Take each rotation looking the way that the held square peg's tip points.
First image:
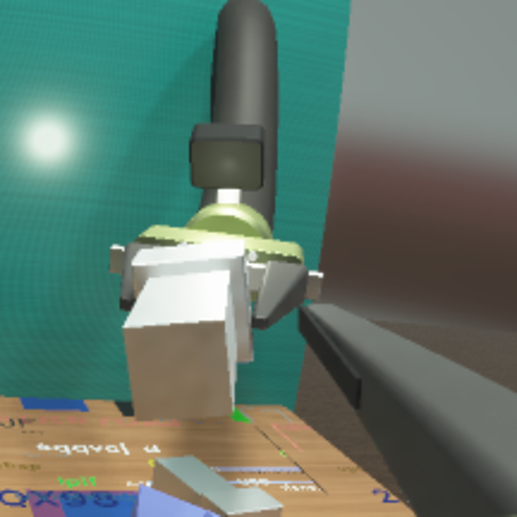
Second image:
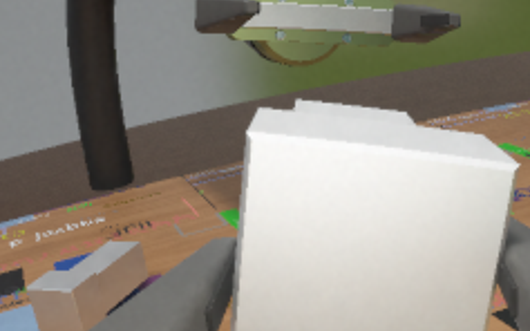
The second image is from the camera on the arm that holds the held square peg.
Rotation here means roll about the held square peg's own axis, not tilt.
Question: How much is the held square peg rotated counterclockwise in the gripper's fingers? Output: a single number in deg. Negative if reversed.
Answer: -12

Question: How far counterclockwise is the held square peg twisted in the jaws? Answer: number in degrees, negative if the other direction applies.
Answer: -12
